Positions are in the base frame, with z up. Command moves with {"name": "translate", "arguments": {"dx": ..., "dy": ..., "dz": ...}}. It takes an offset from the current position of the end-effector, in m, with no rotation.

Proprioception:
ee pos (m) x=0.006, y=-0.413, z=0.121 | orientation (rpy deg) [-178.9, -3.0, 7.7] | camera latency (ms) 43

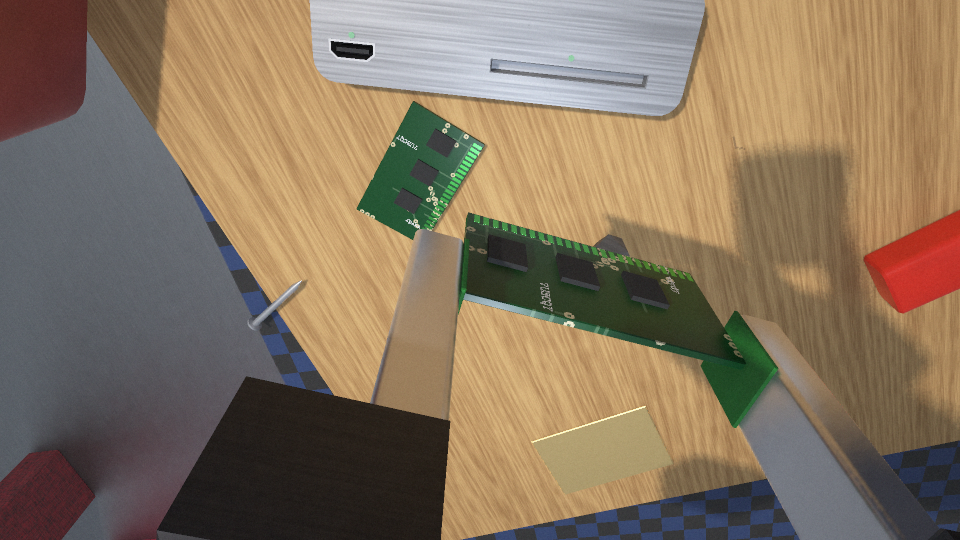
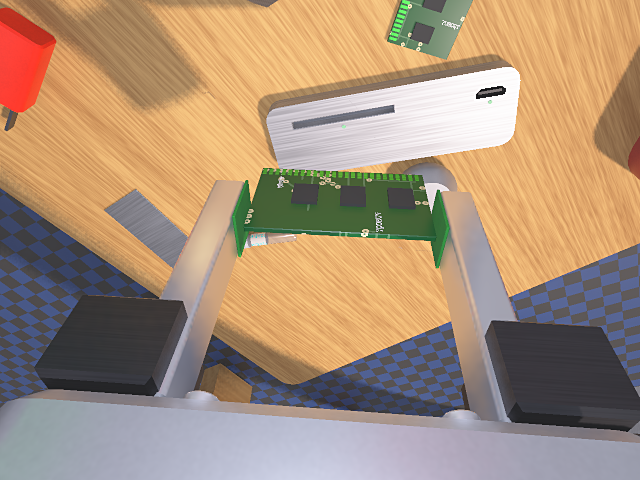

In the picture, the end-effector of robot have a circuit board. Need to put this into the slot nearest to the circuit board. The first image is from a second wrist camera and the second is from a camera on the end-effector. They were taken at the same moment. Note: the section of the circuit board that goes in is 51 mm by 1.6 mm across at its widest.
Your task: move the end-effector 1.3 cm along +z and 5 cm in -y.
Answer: {"name": "translate", "arguments": {"dx": 0.000, "dy": -0.050, "dz": 0.013}}
